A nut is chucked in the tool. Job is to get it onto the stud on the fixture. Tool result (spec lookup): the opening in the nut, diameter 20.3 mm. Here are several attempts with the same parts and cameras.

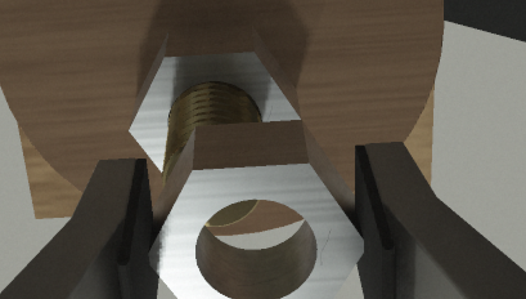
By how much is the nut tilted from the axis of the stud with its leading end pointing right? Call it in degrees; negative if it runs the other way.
0.0

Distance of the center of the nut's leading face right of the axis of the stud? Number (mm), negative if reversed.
7.4
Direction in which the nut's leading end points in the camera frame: [-0.01, -0.46, 0.89]

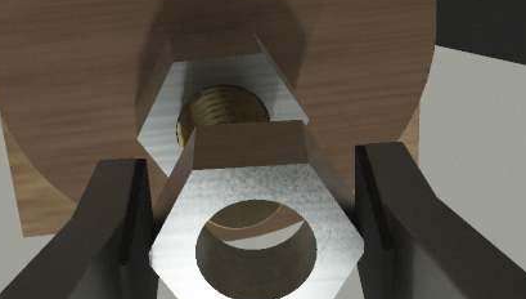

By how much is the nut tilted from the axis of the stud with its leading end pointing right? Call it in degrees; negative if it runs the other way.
6.7

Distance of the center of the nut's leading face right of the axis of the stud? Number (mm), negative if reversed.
1.6
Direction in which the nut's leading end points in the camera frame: [-0.01, -0.46, 0.89]
